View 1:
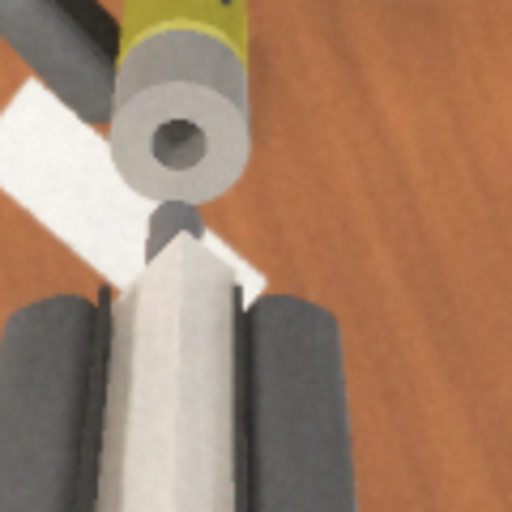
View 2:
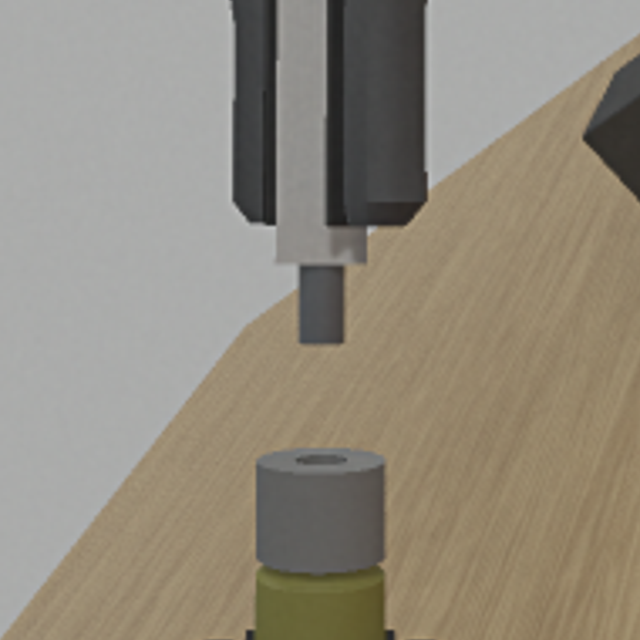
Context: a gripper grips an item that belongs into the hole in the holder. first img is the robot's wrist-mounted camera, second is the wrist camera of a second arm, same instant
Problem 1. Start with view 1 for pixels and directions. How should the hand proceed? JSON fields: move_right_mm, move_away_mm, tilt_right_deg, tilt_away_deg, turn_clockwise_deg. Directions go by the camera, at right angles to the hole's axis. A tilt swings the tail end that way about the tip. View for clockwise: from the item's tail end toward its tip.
{"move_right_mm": 0.0, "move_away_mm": 0.0, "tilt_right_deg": 0, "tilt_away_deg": 0, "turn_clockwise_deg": 0}
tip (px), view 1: [175, 223]
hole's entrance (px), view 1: [179, 144]
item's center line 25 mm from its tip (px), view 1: [163, 499]
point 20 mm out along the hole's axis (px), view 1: [171, 322]
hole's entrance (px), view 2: [321, 459]
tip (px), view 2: [321, 343]
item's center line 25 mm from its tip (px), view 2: [323, 52]
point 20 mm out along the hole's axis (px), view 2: [322, 221]
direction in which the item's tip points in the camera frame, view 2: [0.00, 0.99, -0.12]
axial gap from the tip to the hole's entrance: 9.7 mm
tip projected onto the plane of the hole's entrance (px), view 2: [321, 459]
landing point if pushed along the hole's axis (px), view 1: [179, 144]
